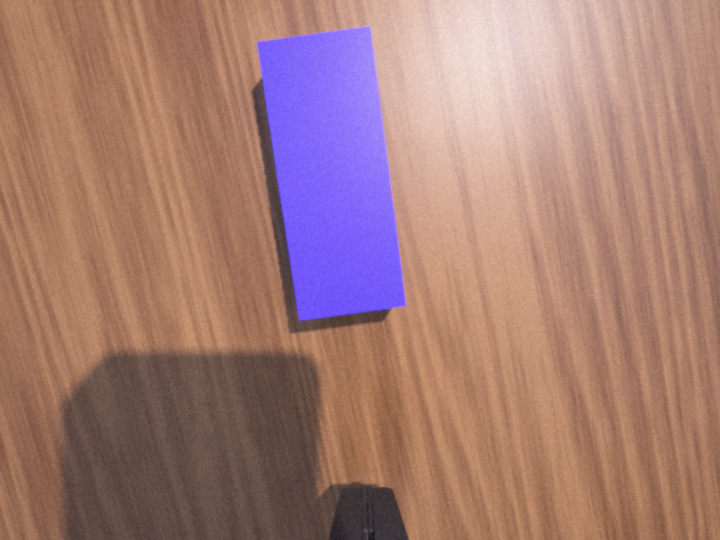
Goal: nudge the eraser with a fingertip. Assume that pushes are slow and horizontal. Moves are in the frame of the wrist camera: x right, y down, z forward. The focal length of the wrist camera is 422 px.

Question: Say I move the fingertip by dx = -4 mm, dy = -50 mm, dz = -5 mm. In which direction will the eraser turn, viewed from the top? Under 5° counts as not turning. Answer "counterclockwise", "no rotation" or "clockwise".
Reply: no rotation

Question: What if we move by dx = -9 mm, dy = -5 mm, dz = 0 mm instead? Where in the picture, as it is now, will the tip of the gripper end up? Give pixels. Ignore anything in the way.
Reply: (328, 473)
